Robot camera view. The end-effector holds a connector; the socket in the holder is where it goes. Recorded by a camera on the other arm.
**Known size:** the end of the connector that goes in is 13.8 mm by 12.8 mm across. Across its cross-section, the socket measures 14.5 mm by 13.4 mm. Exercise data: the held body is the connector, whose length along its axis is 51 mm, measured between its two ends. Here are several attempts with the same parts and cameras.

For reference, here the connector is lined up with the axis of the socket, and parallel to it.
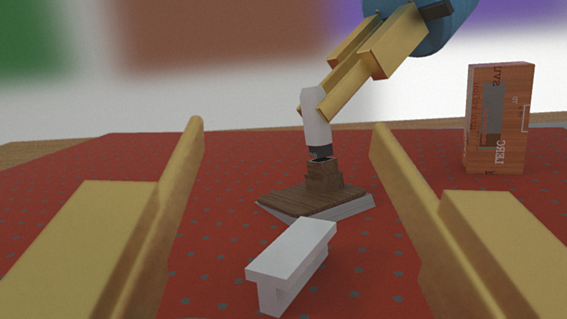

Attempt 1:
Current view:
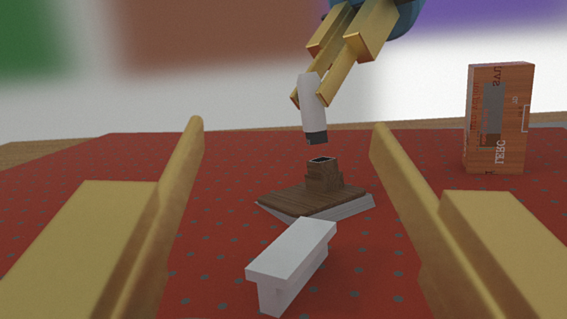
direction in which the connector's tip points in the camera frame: [0.15, 0.97, 0.19]
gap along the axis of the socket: 12.7 mm

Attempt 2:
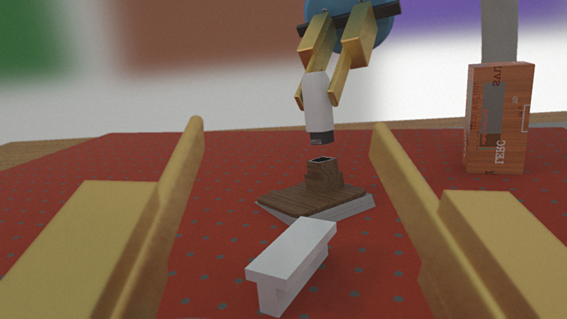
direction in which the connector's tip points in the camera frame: [0.12, 0.98, 0.18]
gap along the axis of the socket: 12.4 mm

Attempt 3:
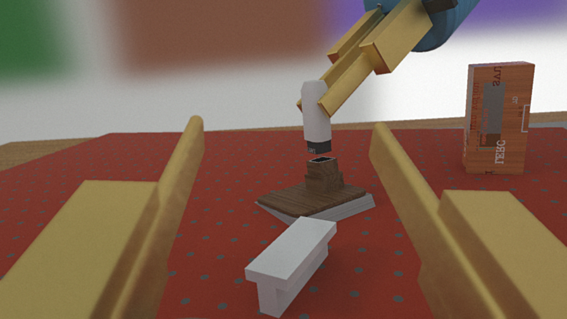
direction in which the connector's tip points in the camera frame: [0.09, 0.96, 0.28]
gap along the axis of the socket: 6.7 mm

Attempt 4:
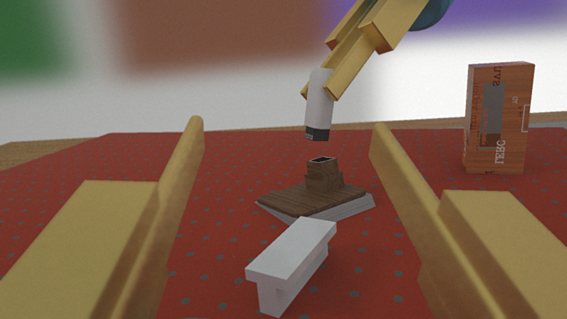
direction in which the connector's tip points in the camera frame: [-0.10, 0.96, 0.24]
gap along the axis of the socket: 15.8 mm

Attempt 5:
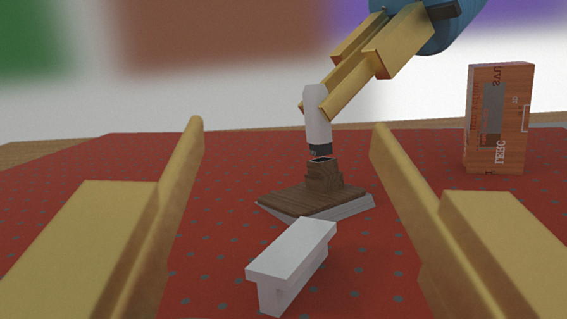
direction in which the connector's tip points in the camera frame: [0.11, 0.97, 0.24]
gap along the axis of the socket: 4.2 mm

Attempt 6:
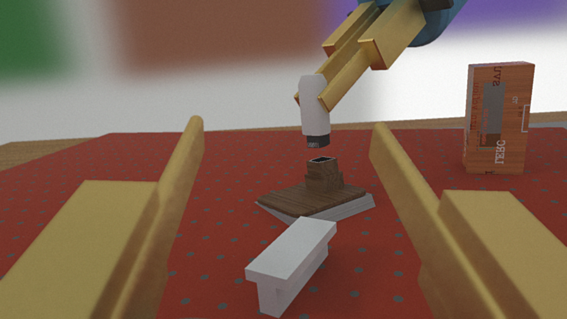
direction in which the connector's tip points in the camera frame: [0.10, 0.96, 0.26]
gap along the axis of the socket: 11.1 mm

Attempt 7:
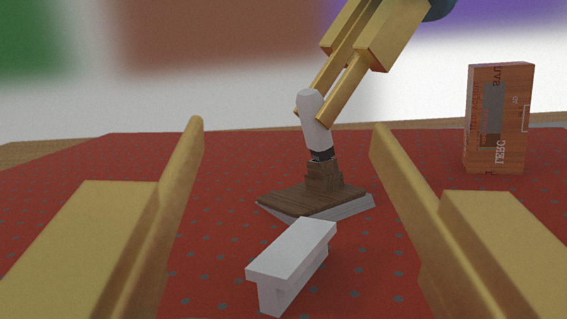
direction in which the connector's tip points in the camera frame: [0.25, 0.85, 0.46]
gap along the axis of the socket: 2.5 mm
